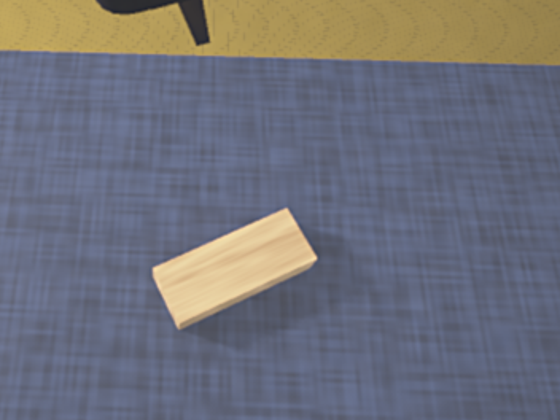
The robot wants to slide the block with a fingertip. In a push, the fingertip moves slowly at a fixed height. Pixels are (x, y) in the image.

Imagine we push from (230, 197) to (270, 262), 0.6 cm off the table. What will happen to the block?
It slides, and turns clockwise by about 35° (seen from above).
